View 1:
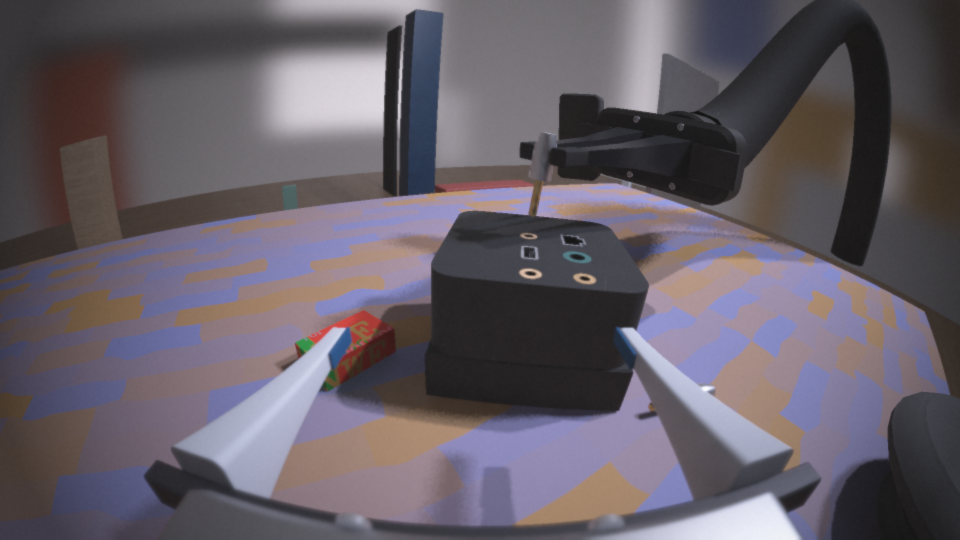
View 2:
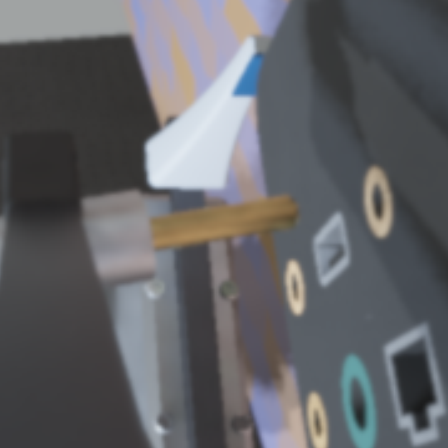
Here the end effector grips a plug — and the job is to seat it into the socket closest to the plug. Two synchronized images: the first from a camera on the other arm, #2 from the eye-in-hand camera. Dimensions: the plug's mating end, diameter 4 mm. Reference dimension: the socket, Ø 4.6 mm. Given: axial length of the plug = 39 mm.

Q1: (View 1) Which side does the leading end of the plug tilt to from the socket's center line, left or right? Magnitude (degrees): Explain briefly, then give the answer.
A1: Leading end at (532,215)
30 mm back along its center line: (544,153)
If it were straight, that would be at (538,152)
The difference has a component of 6.2 px right
At about 2.22 px/mm, that's 6.2 / 2.22 = 2.8 mm
Its back end leans asin(2.8 / 30) = 5° that way, so its leading end points left
Answer: left, 5 deg
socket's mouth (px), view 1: (528,236)
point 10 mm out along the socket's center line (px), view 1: (530,216)
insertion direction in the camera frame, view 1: [-0.06, 0.92, 0.40]
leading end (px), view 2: (295,210)
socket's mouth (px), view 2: (378,201)
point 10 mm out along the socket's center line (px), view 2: (293,207)
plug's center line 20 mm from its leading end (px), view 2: (127,238)
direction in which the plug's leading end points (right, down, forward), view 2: [0.99, -0.16, 0.04]
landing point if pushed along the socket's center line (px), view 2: (380,204)
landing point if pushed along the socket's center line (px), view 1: (529,235)

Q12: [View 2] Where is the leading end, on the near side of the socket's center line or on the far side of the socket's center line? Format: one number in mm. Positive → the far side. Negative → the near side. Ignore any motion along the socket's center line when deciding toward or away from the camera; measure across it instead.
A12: -0.8

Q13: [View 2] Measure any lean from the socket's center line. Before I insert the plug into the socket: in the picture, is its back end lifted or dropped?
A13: Dropped
